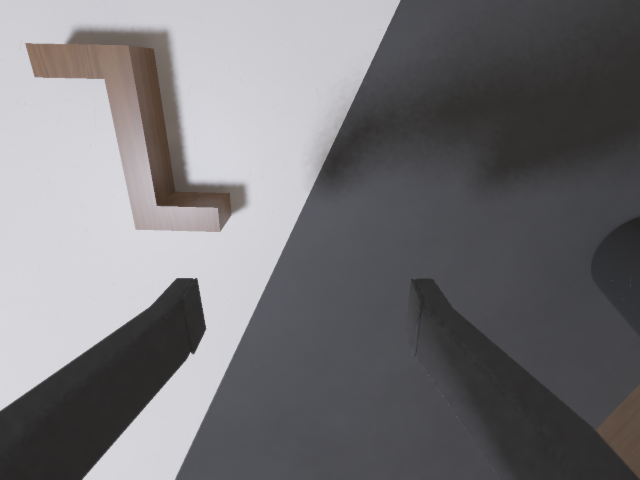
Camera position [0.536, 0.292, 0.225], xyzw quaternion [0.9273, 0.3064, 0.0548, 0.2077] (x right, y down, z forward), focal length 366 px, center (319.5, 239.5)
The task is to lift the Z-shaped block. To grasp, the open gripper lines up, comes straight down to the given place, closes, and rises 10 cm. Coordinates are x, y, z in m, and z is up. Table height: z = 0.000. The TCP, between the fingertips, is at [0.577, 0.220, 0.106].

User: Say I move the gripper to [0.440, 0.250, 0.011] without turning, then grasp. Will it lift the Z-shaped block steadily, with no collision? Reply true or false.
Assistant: false

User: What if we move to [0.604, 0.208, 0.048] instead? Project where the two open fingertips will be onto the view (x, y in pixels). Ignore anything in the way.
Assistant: [266, 283] and [409, 284]

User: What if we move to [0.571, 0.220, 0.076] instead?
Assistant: [211, 260] and [385, 261]
